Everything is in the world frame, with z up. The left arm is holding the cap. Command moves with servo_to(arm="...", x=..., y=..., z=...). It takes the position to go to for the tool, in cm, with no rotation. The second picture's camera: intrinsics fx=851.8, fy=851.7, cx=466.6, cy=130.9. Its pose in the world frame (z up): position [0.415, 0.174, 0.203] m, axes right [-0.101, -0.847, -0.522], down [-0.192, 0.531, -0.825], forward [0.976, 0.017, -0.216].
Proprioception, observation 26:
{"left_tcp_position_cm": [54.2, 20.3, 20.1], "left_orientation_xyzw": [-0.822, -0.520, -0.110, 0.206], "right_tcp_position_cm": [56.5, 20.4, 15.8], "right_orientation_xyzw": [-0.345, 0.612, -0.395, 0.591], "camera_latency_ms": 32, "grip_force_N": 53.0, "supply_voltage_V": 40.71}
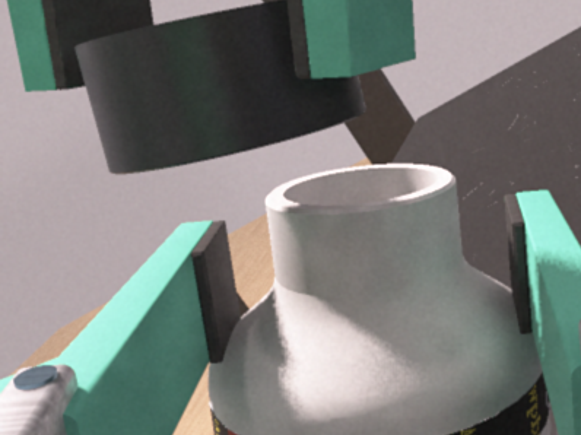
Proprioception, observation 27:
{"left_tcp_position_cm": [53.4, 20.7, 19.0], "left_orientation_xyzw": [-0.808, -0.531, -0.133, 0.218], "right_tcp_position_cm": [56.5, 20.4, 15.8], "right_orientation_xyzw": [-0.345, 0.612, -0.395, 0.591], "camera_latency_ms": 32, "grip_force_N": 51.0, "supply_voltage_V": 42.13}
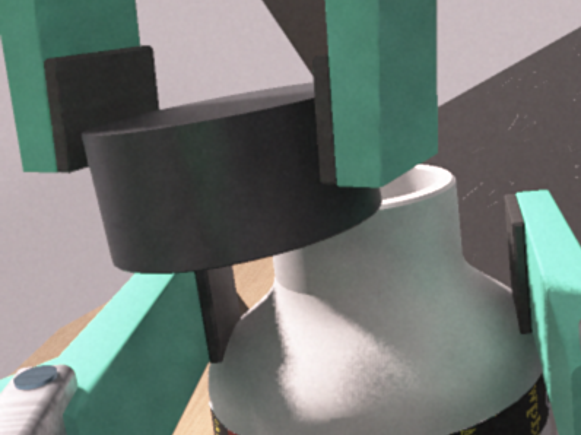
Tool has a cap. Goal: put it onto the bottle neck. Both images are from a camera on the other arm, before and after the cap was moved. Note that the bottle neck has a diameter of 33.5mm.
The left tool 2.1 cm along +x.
servo_to(arm="left", x=55.5, y=20.7, z=19.0)
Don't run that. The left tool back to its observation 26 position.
servo_to(arm="left", x=54.2, y=20.3, z=20.1)
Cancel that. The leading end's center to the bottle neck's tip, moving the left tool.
servo_to(arm="left", x=56.2, y=19.5, z=18.1)
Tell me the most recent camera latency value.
32 ms
